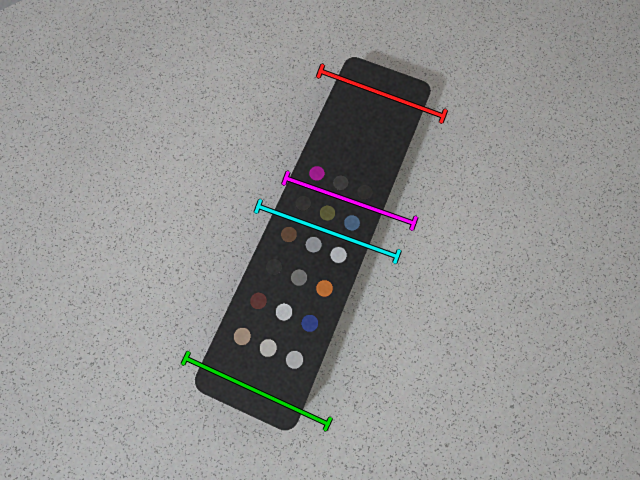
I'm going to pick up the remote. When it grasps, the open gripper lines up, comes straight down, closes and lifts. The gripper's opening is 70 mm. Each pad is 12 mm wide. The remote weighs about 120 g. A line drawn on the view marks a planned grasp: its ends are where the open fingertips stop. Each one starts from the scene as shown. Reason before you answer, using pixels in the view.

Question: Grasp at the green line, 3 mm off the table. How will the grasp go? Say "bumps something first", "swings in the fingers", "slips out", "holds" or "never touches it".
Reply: Open fingertips: [185, 358] and [327, 424]
Way in: clear.
The fingers overlap it by 16 mm from their tips.
Width at the pads: 45 mm
Once gripped, the pads press on it head-on.
Weight: about 120 g
Center of mass: [323, 226], 80 mm horizontally from the middle of where it's gripped
The pads can hold that.
Answer: holds

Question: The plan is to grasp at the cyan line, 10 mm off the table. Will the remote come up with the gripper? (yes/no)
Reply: Open fingertips: [258, 206] and [397, 256]
Way in: clear.
The fingers overlap it by 9 mm from their tips.
Width at the pads: 46 mm
Once gripped, the pads press on it head-on.
Weight: about 120 g
Center of mass: [323, 226], 1 mm horizontally from the middle of where it's gripped
The pads can hold that.
Answer: yes
